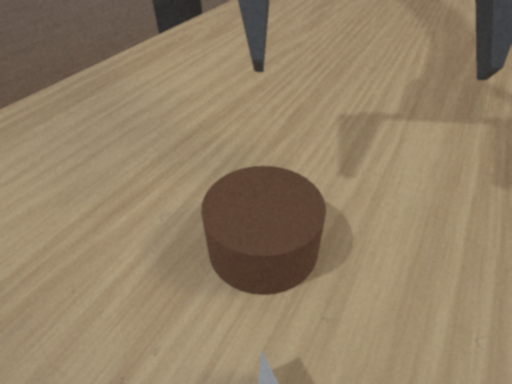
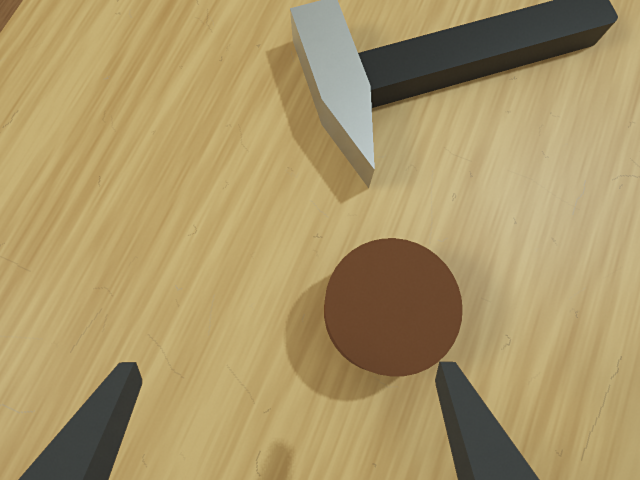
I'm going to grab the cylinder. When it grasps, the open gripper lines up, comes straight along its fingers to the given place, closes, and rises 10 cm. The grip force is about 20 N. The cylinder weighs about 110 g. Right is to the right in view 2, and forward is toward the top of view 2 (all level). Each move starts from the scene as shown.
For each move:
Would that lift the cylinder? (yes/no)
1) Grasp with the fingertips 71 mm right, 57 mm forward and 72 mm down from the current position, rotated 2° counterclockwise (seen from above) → no
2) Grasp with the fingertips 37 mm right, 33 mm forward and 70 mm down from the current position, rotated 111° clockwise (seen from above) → yes
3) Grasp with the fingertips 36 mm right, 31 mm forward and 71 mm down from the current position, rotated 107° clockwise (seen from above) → yes
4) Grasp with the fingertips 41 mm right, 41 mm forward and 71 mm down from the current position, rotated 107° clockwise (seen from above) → yes
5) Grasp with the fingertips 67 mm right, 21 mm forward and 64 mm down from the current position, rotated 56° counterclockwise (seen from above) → no
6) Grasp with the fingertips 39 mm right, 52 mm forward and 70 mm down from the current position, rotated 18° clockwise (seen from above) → yes
